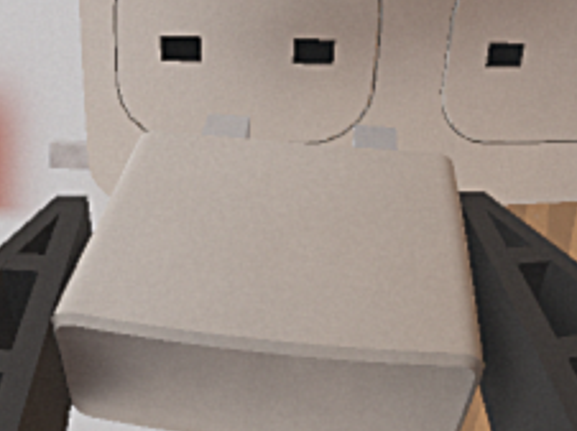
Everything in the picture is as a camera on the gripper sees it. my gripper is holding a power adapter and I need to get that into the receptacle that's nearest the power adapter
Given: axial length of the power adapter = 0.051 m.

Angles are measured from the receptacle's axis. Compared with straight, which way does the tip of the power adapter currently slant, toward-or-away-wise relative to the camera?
Toward the camera

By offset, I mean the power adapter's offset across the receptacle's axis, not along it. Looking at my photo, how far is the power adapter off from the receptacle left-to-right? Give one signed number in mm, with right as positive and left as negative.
+6.7 mm

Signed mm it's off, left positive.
-6.7 mm

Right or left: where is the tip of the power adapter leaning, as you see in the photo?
right

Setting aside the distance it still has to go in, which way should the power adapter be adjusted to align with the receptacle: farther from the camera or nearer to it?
Nearer

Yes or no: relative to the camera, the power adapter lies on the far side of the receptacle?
Yes

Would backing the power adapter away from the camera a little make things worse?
Yes
